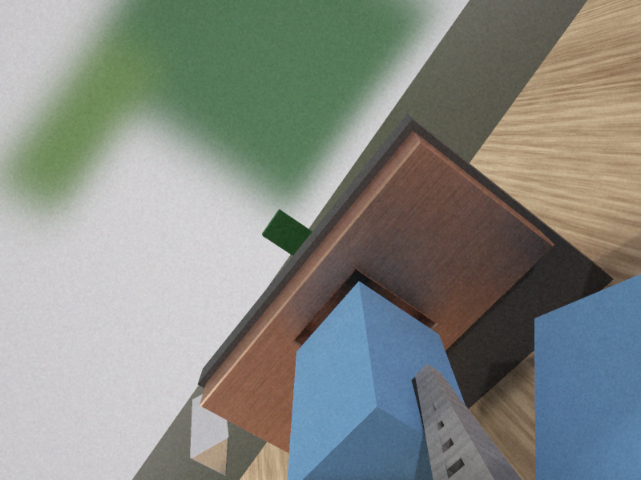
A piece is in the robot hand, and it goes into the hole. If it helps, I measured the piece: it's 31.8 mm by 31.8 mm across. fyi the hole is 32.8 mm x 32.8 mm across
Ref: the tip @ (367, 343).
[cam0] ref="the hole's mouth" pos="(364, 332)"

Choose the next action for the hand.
It's lined up and straight, so push it straight in.
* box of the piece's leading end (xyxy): [296, 281, 439, 398]
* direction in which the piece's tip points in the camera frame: [0.00, -0.41, 0.91]
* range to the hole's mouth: 16.6 cm
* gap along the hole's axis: 5.7 mm
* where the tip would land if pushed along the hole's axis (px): (365, 332)
